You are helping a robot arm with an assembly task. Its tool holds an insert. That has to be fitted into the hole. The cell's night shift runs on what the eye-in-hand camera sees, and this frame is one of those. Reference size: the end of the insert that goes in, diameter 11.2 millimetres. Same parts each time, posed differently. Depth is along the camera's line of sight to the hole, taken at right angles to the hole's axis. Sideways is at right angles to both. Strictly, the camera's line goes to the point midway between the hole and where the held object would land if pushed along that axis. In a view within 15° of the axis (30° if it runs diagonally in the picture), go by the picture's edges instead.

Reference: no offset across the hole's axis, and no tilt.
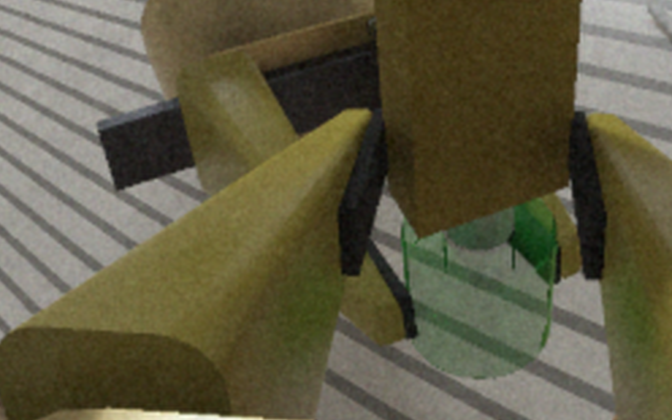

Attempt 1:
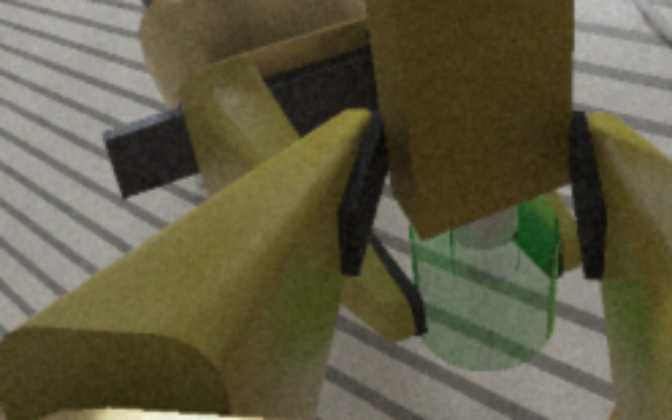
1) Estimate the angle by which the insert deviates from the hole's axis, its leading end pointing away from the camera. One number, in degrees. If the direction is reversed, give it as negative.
1
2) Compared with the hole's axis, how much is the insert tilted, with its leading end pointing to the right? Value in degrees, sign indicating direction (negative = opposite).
2

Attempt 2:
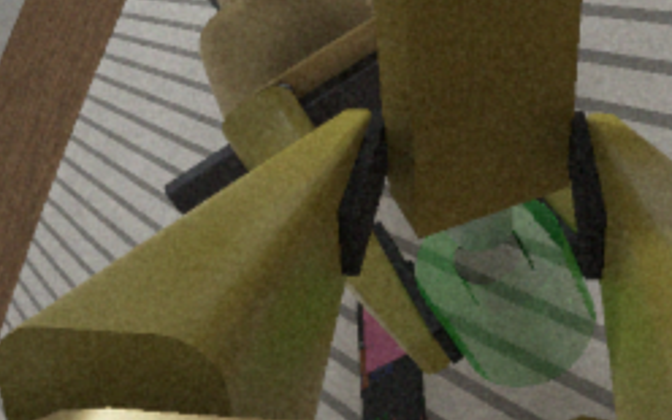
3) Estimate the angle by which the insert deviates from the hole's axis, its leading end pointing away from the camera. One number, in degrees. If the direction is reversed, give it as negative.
-1
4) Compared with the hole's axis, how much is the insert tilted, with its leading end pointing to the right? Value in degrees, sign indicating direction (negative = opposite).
-20
